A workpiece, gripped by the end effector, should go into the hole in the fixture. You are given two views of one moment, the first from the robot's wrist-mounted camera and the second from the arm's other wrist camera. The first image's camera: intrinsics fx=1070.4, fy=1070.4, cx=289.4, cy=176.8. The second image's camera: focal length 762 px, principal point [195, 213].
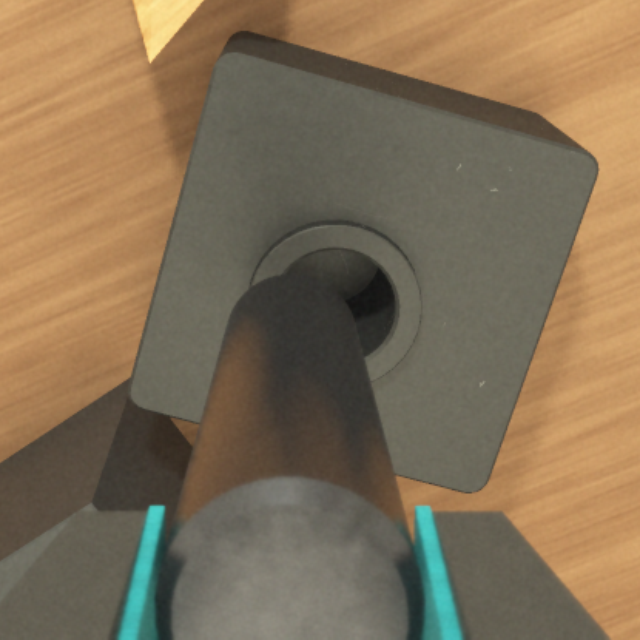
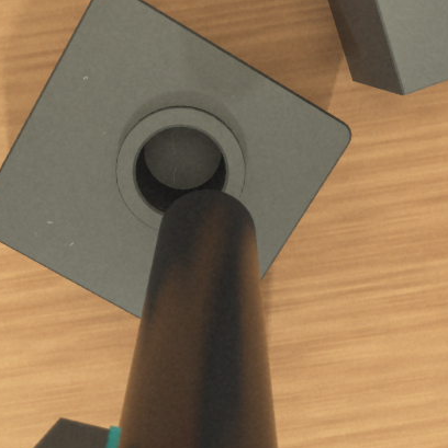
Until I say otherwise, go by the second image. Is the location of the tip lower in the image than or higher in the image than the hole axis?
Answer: Lower
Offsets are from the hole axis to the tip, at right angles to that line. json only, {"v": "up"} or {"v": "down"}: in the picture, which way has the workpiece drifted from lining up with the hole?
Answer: {"v": "down"}
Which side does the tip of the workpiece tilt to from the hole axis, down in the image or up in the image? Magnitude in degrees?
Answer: 8° up
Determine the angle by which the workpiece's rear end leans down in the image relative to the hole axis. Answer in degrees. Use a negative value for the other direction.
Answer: 8
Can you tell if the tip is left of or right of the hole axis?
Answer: Right
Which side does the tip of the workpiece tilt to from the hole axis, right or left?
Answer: Right
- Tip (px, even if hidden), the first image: [291, 336]
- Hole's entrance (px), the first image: [334, 309]
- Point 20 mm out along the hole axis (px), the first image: [338, 339]
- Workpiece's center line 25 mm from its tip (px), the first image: [291, 367]
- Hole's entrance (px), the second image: [180, 172]
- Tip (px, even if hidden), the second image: [207, 232]
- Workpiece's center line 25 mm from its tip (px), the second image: [205, 268]
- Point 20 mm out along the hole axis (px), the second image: [179, 183]
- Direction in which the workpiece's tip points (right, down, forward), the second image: [0.03, -0.36, 0.93]
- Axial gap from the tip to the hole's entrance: 39.0 mm
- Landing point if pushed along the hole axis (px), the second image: [205, 203]
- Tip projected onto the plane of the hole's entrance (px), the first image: [291, 278]
